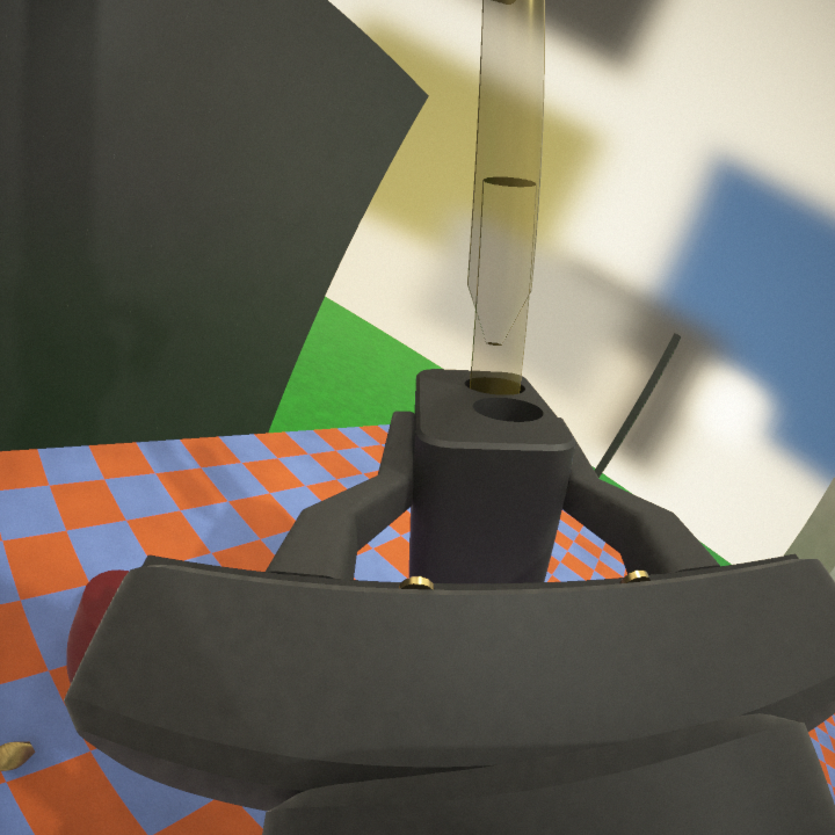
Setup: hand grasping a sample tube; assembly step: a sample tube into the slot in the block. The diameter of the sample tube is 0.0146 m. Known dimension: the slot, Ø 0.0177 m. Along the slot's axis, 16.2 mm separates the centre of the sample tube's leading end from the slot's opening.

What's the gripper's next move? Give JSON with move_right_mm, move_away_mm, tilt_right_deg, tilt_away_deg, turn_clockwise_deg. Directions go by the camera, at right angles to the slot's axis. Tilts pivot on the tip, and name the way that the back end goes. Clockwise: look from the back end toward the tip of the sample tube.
{"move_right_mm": 4.9, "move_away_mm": 2.8, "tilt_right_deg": -1, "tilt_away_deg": 0, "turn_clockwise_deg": 0}
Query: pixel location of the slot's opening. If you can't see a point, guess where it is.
[508, 408]
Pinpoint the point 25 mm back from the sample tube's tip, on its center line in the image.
[503, 235]
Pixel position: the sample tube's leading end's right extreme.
[501, 344]
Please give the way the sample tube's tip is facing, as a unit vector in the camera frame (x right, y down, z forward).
[-0.06, 0.93, 0.36]
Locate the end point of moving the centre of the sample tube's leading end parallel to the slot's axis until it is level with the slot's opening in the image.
[487, 410]
